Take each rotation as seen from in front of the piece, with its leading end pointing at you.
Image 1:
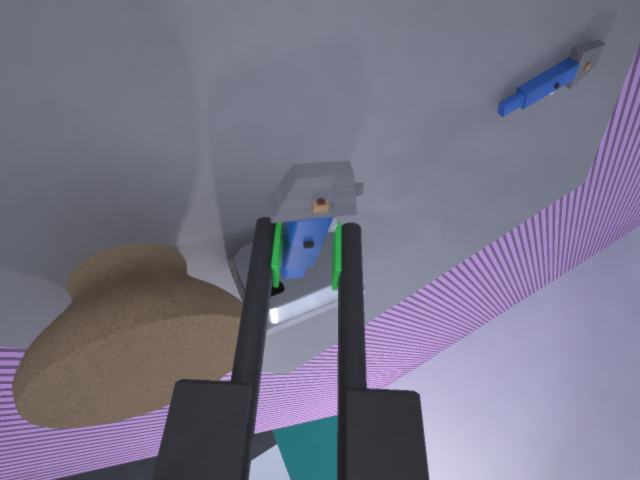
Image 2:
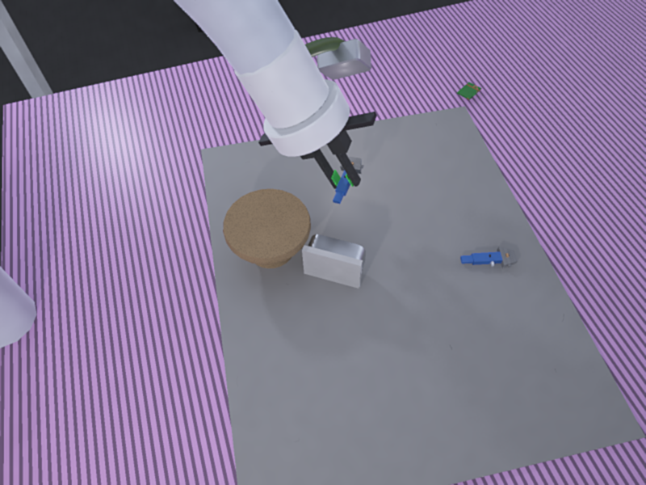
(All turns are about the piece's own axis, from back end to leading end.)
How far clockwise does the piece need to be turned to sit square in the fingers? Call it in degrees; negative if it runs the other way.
-16
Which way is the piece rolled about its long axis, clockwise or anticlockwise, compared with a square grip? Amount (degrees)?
16 deg clockwise
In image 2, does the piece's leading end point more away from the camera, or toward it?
toward
